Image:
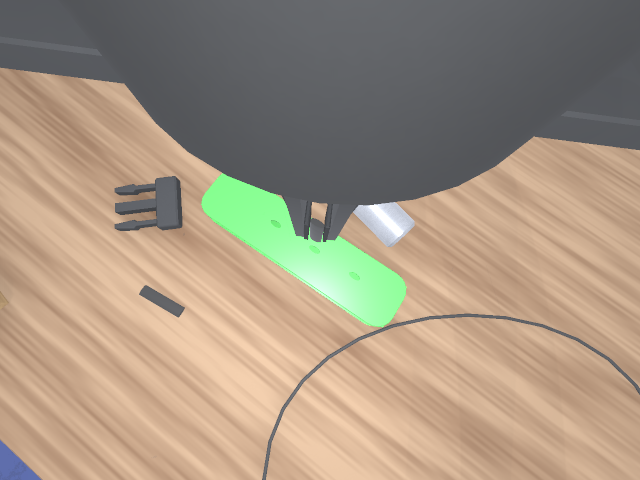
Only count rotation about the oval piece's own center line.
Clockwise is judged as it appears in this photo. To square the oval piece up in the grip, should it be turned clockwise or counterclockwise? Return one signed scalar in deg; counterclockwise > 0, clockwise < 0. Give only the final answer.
24

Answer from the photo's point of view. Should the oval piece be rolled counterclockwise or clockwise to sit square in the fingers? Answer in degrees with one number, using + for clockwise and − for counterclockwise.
-24
